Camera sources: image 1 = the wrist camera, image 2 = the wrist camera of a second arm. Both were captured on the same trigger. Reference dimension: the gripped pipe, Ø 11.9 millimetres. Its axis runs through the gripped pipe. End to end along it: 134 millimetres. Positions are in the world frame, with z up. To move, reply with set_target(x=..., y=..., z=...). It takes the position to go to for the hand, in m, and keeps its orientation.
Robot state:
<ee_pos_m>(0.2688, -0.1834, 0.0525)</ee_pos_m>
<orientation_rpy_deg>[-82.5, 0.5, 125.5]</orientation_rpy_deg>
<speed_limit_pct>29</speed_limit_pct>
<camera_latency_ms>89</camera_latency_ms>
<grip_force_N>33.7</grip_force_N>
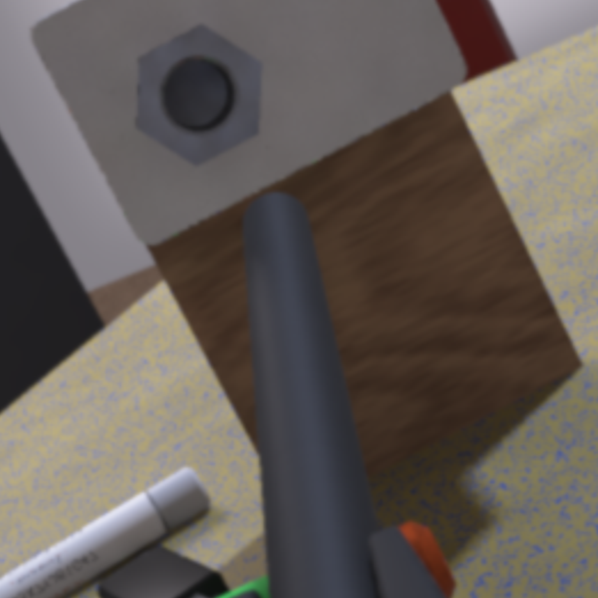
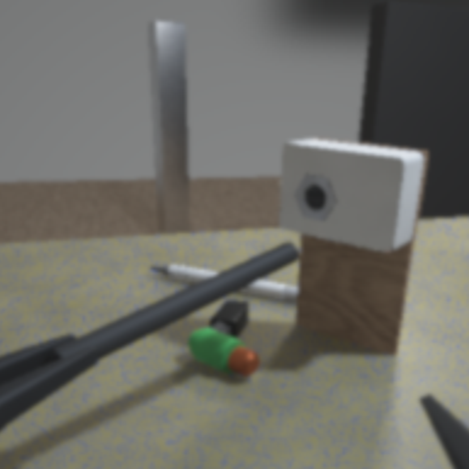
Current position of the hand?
(0.2688, -0.1834, 0.0525)
